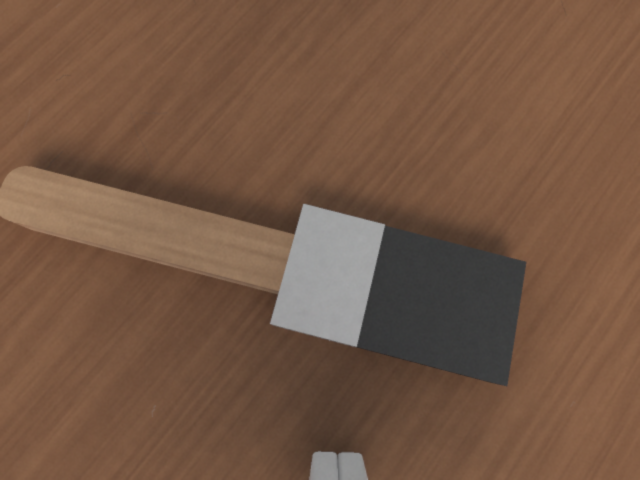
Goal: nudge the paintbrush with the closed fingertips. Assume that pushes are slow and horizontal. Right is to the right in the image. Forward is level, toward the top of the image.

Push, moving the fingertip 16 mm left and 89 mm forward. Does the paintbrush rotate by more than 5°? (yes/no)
yes

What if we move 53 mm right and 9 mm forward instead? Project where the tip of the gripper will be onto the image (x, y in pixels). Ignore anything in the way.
(513, 432)
